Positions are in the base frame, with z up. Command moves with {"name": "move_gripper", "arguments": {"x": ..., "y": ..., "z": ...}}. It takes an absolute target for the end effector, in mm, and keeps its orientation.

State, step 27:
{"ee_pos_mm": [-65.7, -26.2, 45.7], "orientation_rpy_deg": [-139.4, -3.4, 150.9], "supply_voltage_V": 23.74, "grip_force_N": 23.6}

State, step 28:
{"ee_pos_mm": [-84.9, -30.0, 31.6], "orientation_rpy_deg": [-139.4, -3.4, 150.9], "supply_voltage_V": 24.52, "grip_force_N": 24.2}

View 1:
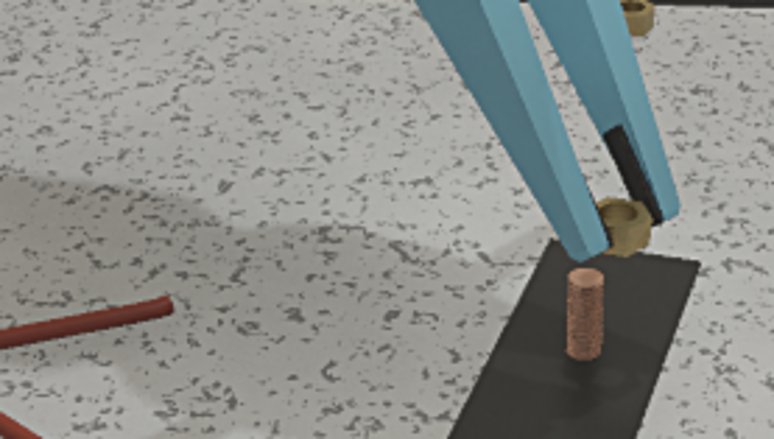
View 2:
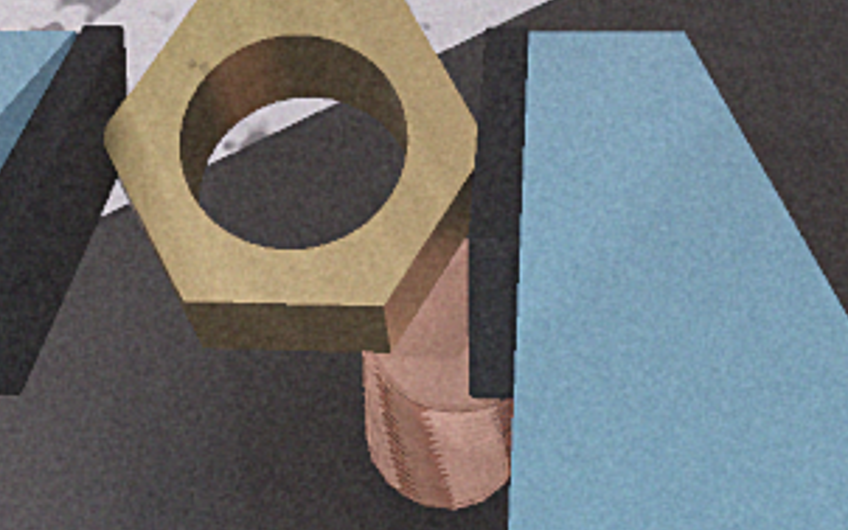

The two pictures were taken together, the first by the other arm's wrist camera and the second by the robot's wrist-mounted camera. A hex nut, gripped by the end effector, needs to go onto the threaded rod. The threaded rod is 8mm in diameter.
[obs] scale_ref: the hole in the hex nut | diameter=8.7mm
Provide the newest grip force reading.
24.2 N
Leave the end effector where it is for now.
{"name": "move_gripper", "arguments": {"x": -84.9, "y": -30.0, "z": 31.6}}
